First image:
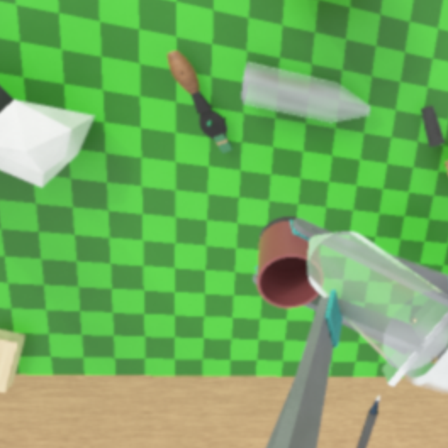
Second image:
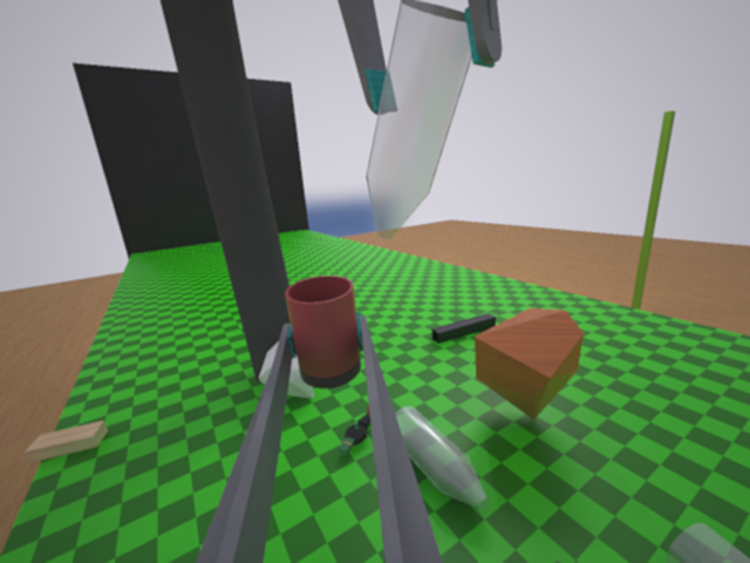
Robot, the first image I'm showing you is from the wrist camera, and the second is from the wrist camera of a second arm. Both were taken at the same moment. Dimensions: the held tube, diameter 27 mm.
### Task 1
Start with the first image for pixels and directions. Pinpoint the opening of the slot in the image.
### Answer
[291, 282]
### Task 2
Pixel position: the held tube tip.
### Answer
[316, 243]
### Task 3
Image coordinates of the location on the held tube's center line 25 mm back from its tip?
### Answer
[342, 264]
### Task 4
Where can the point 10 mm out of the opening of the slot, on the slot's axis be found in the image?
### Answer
[291, 293]
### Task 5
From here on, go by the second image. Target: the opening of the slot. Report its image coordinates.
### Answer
[319, 288]
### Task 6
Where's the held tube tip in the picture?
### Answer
[384, 235]
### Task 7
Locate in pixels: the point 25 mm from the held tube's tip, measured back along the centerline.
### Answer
[398, 181]
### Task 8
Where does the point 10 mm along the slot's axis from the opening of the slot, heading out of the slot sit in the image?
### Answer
[316, 267]
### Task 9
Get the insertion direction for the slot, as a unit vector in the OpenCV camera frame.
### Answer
[0.06, 0.92, 0.39]
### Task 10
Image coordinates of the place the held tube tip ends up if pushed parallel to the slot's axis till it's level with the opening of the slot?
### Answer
[386, 274]
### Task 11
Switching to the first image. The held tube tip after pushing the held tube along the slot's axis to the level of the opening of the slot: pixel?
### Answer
[313, 223]
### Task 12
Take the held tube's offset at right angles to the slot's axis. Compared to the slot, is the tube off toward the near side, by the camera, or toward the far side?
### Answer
Toward the near side, 29.7 mm.
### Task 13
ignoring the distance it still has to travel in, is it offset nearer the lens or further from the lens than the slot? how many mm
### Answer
nearer the lens, 29.7 mm
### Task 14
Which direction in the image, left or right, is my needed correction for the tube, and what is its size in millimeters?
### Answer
Left, 12.4 mm
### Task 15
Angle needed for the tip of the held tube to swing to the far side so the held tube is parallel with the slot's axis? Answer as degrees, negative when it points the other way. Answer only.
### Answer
-4
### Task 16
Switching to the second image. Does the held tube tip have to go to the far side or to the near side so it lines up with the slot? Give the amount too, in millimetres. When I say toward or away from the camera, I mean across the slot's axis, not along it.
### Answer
8.1 mm to the near side
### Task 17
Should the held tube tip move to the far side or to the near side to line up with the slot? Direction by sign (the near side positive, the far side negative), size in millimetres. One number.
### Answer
8.1
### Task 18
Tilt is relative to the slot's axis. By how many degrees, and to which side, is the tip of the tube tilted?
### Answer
15° to the left
